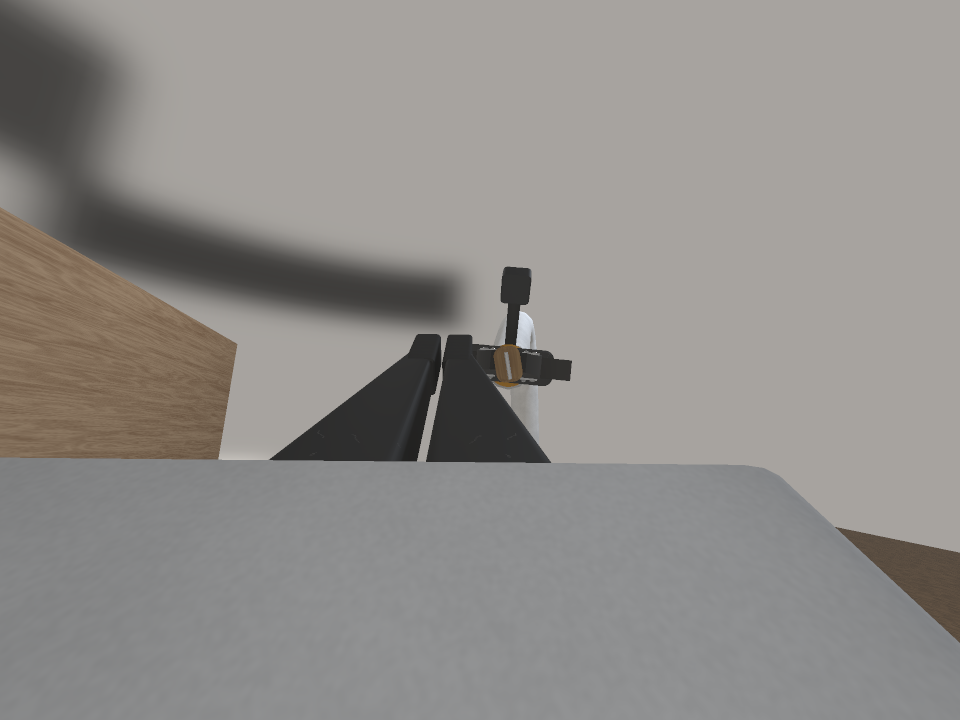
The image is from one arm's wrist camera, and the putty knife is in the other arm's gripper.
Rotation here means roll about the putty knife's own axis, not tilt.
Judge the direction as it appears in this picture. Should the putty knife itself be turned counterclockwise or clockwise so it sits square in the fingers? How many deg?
15 degrees clockwise
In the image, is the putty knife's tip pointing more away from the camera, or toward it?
Toward
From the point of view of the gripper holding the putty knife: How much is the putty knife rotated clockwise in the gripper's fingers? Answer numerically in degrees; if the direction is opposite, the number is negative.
15
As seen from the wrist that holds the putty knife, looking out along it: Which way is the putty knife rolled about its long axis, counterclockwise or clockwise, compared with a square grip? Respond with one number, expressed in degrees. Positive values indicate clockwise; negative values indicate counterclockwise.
15
